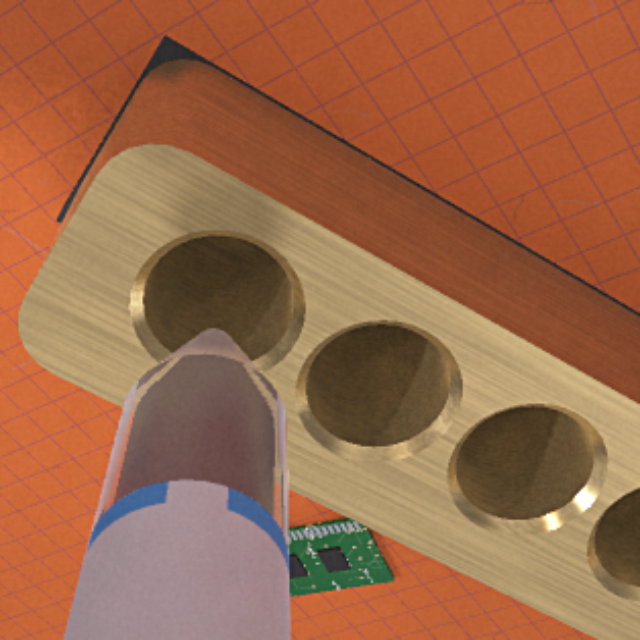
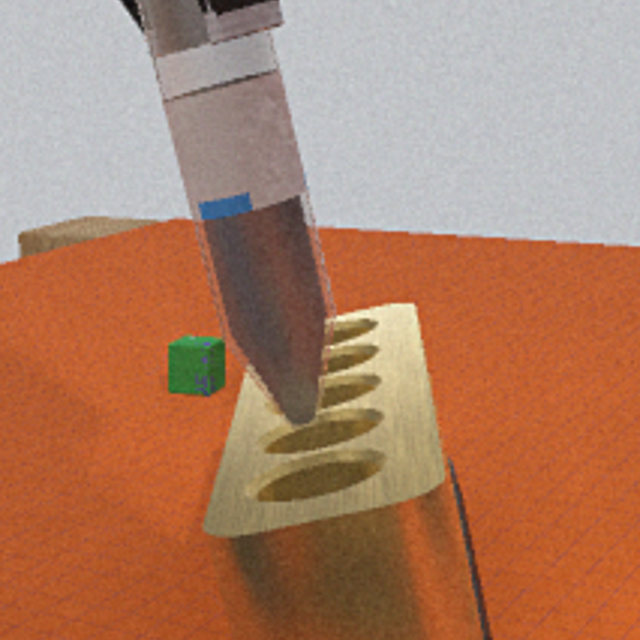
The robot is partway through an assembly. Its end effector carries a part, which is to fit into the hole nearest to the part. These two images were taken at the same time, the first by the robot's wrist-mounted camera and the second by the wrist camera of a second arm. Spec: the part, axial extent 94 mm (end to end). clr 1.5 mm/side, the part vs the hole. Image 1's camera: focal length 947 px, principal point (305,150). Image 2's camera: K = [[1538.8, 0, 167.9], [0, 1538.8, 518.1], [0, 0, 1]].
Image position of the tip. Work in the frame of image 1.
(213,344)
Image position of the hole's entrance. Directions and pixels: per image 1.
(218,309)
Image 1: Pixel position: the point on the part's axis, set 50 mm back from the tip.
(185,581)
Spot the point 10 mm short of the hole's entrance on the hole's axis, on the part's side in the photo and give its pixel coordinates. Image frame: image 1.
(214,340)
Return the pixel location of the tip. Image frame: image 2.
(303,424)
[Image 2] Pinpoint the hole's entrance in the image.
(315,474)
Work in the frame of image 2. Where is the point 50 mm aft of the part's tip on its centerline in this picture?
(246,189)
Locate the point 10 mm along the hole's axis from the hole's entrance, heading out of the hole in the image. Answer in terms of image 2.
(304,430)
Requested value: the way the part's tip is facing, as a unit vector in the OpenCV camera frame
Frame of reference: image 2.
[0.25, 0.92, 0.29]
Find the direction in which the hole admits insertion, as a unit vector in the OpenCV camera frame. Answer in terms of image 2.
[0.25, 0.92, 0.29]
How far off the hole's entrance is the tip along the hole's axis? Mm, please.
11.2 mm
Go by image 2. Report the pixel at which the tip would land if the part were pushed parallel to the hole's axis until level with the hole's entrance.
(315,474)
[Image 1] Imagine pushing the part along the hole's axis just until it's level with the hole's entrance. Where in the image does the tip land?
(218,309)
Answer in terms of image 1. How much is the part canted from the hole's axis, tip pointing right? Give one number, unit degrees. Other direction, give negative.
0
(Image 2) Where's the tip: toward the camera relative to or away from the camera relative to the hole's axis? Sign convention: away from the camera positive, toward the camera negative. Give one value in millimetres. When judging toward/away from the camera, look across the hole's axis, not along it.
0.0
